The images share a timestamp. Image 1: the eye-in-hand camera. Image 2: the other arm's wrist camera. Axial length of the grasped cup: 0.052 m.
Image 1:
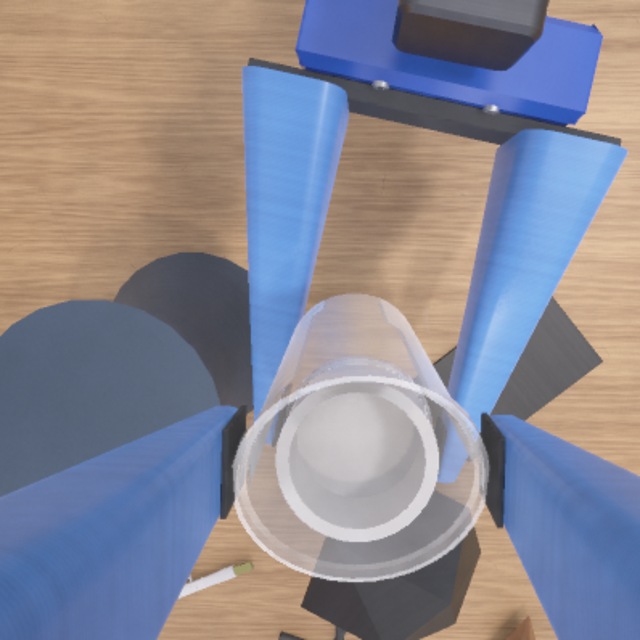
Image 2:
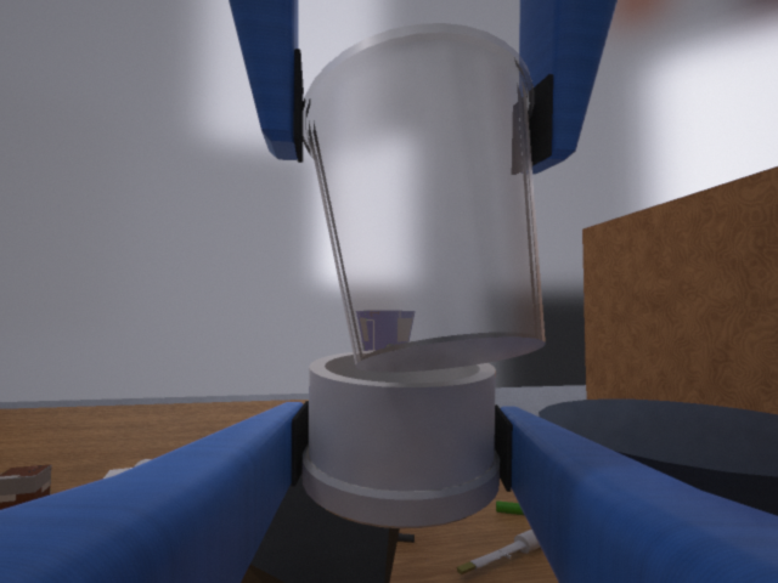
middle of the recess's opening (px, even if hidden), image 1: (357, 460)
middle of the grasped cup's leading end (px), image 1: (353, 349)
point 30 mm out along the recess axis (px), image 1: (355, 508)
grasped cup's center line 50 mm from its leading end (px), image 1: (361, 481)
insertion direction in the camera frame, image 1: [0.01, -0.01, 1.00]
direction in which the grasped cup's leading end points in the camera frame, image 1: [-0.04, -0.35, 0.93]
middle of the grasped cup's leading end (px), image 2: (448, 357)
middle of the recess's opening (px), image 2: (401, 364)
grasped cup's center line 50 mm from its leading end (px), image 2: (416, 130)
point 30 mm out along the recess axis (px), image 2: (403, 249)
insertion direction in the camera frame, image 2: [-0.01, 1.00, 0.03]
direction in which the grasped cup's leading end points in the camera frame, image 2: [0.10, 0.95, -0.30]
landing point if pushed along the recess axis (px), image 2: (447, 400)
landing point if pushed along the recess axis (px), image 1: (353, 344)
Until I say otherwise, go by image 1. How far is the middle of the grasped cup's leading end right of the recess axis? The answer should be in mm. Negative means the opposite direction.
-2.8
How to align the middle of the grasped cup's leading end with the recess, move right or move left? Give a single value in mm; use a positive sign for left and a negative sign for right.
-2.8
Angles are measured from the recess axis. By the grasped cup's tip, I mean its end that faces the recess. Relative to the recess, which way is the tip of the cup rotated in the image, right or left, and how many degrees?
Left, 3.8 degrees
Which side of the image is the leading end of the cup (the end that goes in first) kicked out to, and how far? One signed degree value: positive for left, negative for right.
3.8°
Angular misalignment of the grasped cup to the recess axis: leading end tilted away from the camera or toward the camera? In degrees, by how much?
toward, 19.7°
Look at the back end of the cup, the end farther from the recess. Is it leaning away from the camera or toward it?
Away
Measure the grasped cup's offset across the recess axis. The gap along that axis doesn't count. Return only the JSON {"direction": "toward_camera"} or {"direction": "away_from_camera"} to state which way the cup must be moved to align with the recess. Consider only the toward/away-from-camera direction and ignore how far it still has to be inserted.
{"direction": "away_from_camera"}
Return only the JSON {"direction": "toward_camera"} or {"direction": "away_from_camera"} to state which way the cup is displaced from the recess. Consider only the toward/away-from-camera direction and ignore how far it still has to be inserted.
{"direction": "toward_camera"}
